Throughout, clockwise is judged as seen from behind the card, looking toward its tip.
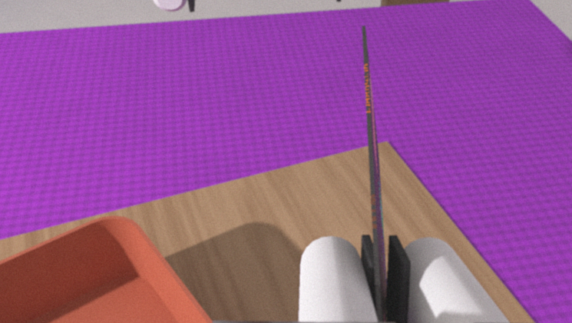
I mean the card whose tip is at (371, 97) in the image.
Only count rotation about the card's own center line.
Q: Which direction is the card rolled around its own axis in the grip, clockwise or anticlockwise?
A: anticlockwise
